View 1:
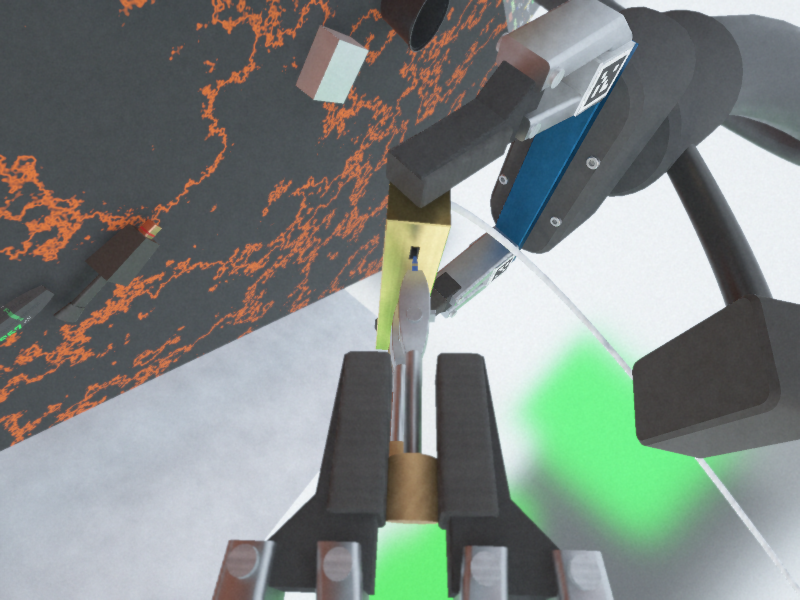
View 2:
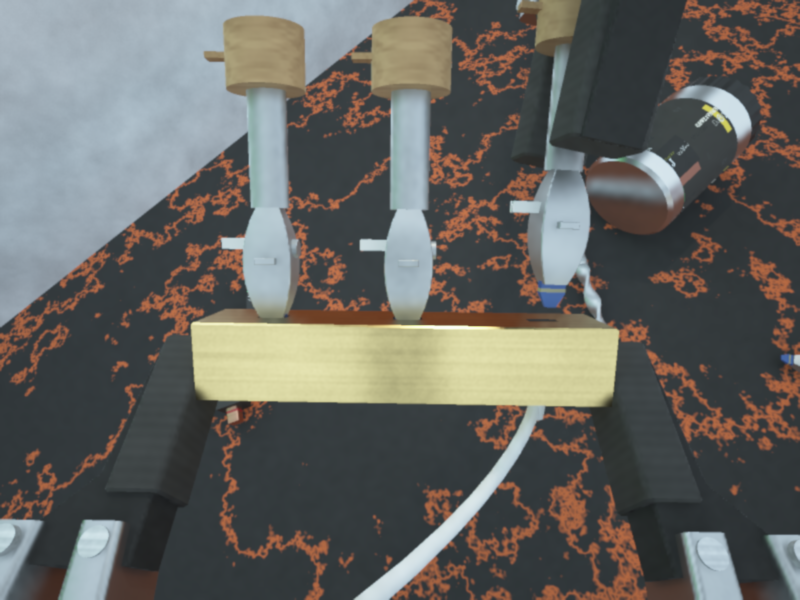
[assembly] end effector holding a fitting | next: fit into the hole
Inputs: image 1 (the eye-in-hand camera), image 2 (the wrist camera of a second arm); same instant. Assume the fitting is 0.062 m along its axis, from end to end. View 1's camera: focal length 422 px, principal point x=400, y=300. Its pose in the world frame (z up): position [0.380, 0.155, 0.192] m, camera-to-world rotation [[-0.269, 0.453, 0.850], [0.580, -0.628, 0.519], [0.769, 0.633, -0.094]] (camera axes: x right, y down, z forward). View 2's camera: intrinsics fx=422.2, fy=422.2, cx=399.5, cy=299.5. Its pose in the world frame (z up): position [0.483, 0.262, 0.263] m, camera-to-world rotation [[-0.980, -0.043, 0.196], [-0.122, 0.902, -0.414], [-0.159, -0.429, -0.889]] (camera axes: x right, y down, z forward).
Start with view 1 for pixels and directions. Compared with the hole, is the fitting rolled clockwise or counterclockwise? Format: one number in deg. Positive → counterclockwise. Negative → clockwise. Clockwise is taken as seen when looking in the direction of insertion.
6

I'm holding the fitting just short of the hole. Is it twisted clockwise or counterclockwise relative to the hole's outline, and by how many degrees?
Counterclockwise, 6 degrees.

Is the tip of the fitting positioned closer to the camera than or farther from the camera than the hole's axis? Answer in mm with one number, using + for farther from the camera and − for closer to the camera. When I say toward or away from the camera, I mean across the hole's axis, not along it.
-1

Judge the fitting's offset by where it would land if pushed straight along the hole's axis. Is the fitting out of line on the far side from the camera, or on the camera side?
On the camera side, 1 mm.

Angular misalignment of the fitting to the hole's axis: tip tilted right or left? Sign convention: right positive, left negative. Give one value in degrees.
-1

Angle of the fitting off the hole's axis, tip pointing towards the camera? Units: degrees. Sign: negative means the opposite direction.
-1
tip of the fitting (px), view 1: x=415, y=259
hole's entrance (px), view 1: x=414, y=253
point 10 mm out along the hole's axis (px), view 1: x=412, y=284
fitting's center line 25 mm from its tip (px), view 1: x=414, y=345
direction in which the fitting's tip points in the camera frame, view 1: [0.03, -0.87, 0.50]
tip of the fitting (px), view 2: x=549, y=306
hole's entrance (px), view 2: x=541, y=320
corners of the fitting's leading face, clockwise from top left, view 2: x=543, y=306, x=554, y=306, x=555, y=307, x=545, y=307
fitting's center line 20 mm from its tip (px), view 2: x=559, y=211
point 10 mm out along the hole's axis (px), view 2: x=544, y=273
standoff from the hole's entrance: 3 mm
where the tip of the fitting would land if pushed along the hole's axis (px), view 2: x=548, y=320
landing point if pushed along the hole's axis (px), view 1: x=415, y=250

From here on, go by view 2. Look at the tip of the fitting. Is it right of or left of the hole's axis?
right
